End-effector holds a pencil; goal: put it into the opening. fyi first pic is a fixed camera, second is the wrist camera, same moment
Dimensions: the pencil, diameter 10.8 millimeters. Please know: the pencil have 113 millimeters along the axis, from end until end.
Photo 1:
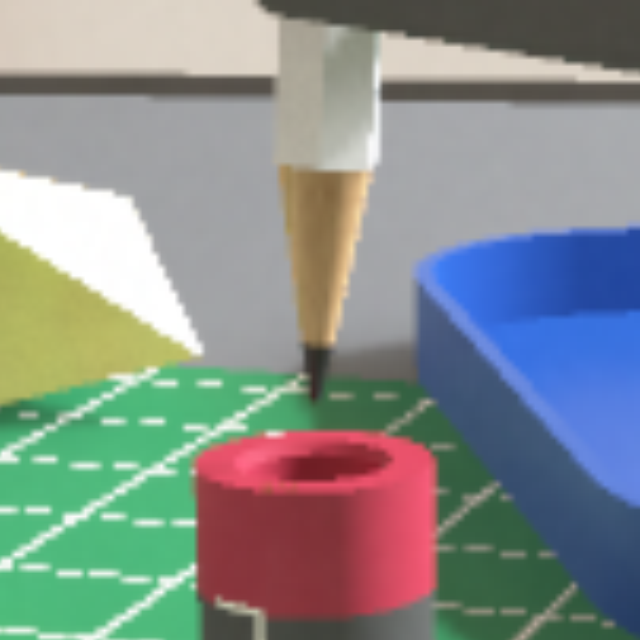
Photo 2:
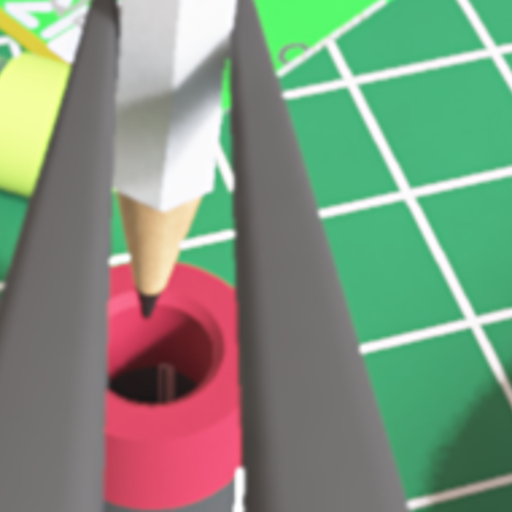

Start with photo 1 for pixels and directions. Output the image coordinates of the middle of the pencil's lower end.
[315, 400]
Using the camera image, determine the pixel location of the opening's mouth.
[313, 460]
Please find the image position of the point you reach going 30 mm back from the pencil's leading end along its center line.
[327, 95]
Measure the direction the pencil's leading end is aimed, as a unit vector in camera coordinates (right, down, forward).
[-0.05, 0.98, 0.19]
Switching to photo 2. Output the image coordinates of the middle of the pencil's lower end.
[146, 315]
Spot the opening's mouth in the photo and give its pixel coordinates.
[151, 346]
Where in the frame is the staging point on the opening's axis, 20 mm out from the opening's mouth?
[150, 222]
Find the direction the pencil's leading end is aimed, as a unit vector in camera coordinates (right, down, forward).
[-0.07, 0.72, 0.70]
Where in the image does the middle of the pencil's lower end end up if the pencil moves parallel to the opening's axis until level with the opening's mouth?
[147, 352]
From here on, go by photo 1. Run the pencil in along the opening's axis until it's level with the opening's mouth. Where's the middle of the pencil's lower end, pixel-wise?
[316, 462]
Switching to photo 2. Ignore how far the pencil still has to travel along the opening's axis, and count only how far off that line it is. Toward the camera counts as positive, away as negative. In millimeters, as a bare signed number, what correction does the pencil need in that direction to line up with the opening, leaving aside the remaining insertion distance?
-0.7
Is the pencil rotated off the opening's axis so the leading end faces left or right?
Left
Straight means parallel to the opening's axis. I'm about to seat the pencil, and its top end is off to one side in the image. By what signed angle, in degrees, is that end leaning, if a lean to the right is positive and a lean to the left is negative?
4°
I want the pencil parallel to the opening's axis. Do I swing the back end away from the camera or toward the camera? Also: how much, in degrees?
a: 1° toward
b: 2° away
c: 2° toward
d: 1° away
b
